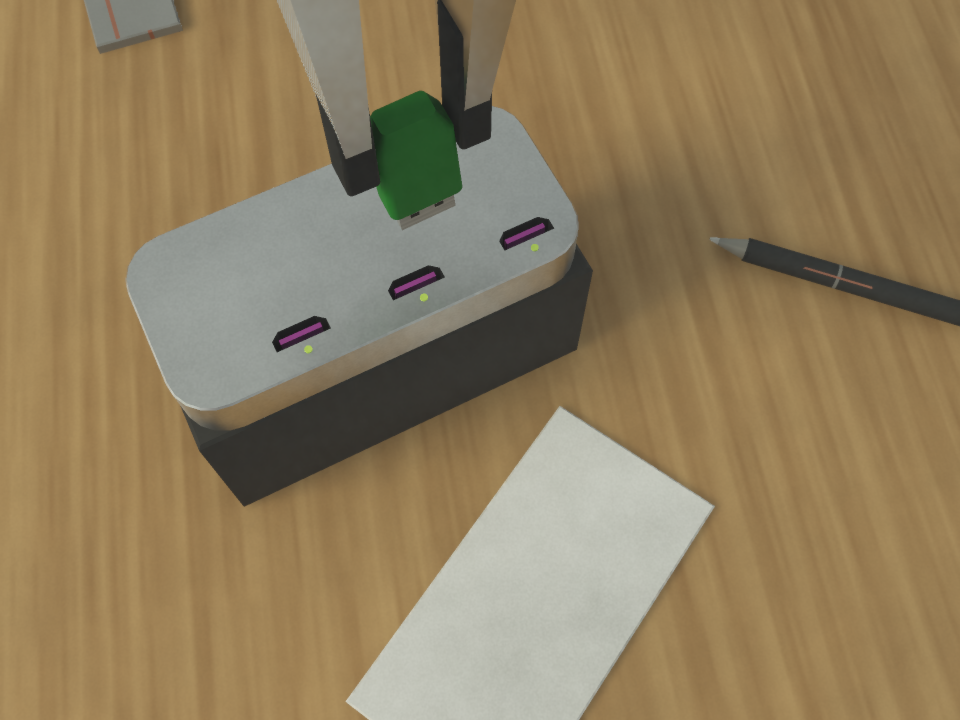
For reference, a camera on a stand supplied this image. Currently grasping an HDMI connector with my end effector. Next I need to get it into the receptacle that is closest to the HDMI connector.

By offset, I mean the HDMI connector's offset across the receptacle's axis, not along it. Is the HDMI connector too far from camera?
Yes
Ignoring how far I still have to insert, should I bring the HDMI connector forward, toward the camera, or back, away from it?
I should bring it forward.
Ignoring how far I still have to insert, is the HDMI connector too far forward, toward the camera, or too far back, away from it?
It's too far back.
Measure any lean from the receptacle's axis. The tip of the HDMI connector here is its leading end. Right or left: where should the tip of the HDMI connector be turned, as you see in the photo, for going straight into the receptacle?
left
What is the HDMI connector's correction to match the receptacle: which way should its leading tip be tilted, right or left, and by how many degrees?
Left, 4 degrees
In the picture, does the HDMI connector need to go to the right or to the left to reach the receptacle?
It needs to go to the left.
